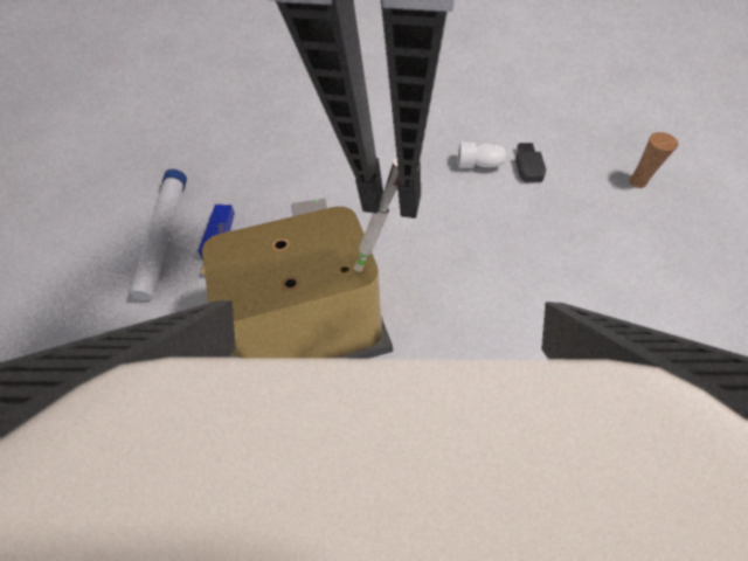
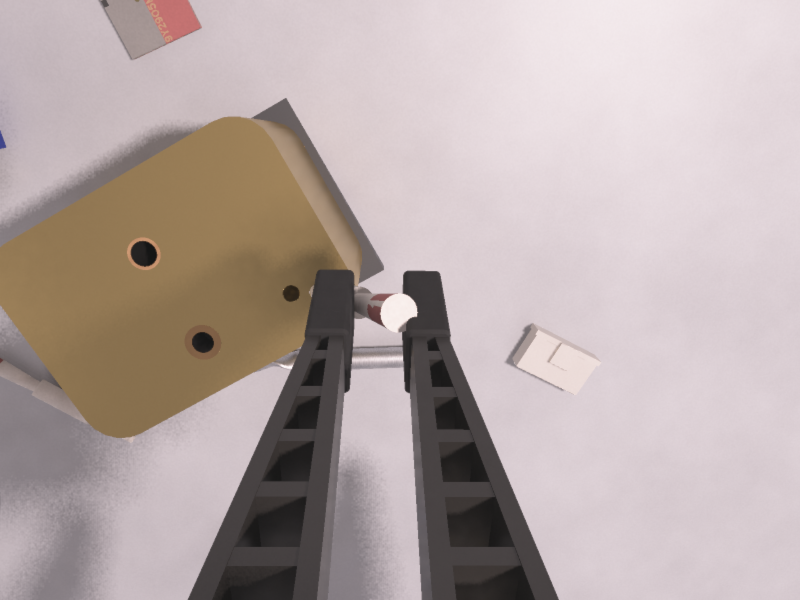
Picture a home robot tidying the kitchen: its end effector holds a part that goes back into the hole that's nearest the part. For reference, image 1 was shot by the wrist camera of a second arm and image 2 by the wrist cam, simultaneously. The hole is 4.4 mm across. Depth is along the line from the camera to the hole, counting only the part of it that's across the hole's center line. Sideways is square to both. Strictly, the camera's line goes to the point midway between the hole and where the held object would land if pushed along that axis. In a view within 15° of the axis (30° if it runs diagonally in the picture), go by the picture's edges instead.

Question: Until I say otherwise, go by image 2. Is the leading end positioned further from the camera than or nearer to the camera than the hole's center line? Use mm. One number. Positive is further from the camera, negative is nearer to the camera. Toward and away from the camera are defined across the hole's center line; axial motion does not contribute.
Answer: -3.6
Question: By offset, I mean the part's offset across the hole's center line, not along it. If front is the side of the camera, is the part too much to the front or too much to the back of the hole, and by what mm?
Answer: Too much to the front, 3.6 mm.
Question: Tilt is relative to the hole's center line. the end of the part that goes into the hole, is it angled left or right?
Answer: left
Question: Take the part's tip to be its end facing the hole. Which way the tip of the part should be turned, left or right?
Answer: It should be turned to the right.
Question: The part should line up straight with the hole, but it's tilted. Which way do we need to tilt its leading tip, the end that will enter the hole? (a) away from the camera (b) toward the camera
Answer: b
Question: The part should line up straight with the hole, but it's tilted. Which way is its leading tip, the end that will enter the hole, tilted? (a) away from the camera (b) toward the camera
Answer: a
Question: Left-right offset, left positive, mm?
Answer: -5.8 mm
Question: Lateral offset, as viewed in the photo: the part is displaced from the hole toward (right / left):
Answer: Right
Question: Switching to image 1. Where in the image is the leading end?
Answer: (358, 269)
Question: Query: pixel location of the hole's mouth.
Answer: (344, 269)
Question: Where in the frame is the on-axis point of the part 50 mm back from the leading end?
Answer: (390, 188)
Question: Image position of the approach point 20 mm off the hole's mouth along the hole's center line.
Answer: (340, 241)
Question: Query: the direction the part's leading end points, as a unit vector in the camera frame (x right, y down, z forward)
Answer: [-0.31, 0.66, 0.68]
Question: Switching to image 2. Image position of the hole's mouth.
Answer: (291, 293)
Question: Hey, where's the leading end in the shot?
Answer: (316, 292)
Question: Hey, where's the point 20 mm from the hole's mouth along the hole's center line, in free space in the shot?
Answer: (279, 313)
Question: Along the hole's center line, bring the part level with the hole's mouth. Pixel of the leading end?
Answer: (317, 291)
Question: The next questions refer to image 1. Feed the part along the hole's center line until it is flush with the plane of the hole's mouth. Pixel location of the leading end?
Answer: (358, 270)
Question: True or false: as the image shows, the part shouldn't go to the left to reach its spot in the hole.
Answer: False
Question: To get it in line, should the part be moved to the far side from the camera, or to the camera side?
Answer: To the far side from the camera, 1.7 mm.
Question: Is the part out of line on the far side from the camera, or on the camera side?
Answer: On the camera side, 1.7 mm.
